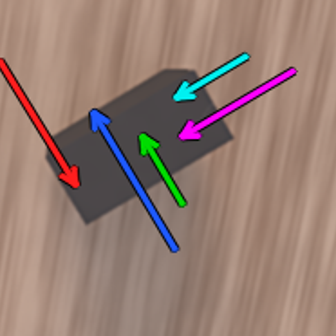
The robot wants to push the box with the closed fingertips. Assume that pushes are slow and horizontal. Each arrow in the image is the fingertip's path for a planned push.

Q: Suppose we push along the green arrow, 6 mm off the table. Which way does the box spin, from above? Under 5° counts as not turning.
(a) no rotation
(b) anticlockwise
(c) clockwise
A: b
